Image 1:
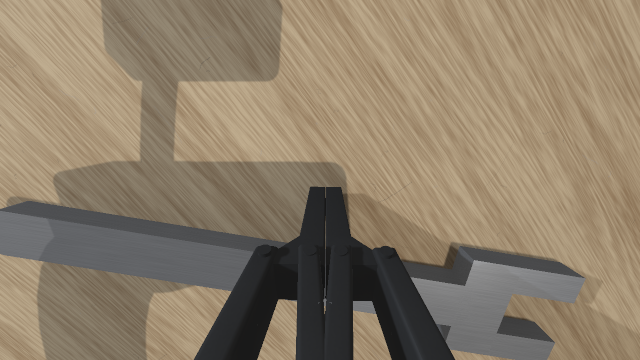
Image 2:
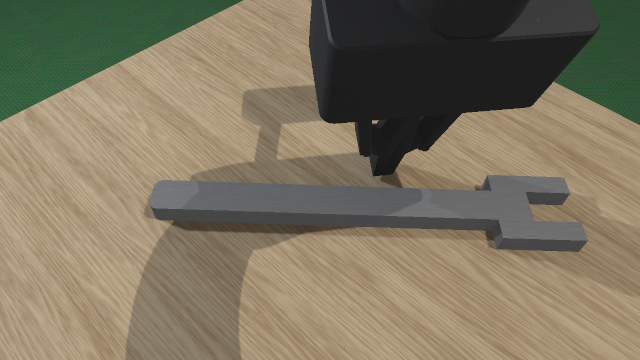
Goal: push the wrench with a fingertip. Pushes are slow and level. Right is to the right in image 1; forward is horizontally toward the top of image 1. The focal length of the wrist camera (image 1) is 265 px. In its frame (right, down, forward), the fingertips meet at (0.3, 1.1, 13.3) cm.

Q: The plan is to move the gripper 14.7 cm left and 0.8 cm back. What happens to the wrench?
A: It slides along with almost no turn.
